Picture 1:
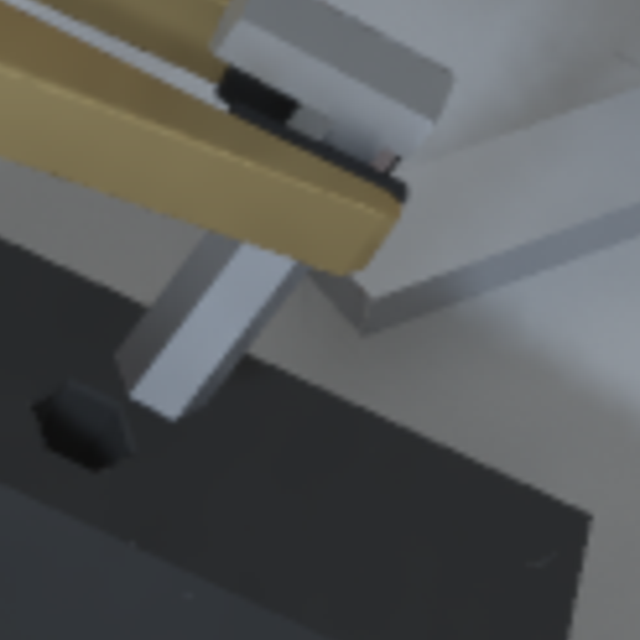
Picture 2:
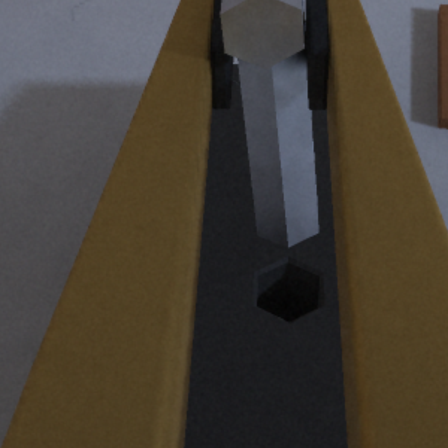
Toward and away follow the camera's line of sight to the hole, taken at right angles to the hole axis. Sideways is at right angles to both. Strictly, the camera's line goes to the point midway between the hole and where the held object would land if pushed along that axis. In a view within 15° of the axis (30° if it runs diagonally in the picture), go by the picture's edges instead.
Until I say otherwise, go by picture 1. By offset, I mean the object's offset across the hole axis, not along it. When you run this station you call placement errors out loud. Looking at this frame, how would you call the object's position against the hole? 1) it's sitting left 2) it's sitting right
2

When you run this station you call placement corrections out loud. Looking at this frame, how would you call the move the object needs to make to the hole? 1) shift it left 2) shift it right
1

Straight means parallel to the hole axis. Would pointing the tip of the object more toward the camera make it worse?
Yes

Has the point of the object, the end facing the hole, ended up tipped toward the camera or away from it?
Toward the camera

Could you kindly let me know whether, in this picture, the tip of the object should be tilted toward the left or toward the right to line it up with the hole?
The tip should be tilted toward the right.

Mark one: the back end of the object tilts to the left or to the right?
right
